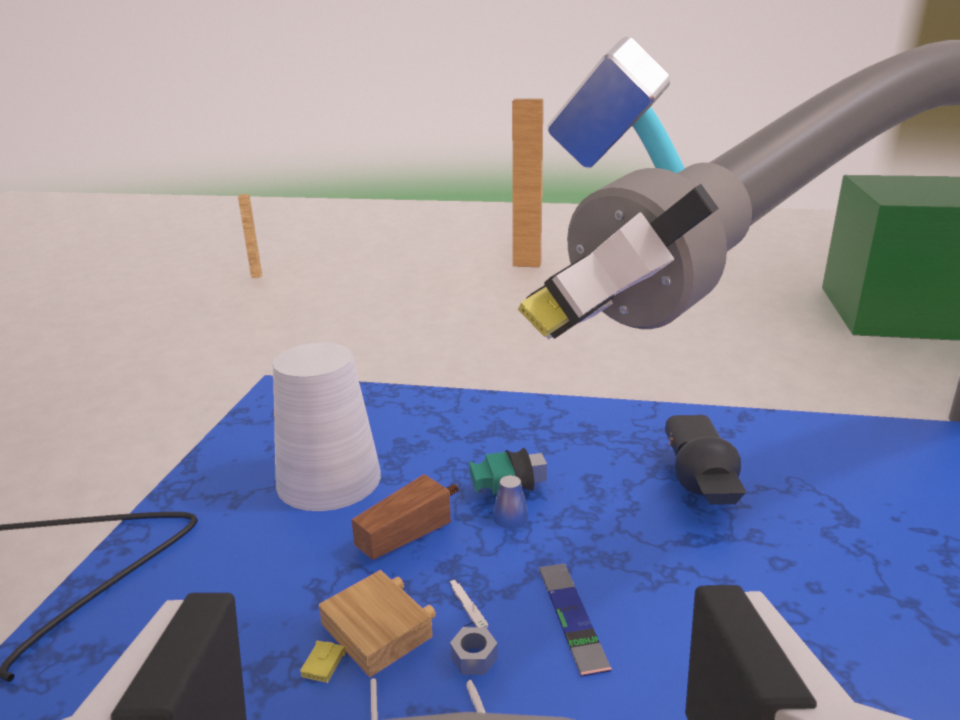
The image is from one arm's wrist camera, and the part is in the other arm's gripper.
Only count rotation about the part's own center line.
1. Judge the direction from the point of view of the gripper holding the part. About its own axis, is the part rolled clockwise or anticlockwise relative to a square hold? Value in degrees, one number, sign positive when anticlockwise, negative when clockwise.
-15
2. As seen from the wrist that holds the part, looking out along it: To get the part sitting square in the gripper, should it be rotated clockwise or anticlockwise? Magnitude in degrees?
15° anticlockwise
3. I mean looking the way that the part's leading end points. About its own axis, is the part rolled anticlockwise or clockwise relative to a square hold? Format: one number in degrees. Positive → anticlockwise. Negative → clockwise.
-15
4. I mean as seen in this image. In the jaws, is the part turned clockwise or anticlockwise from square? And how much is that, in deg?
15° anticlockwise
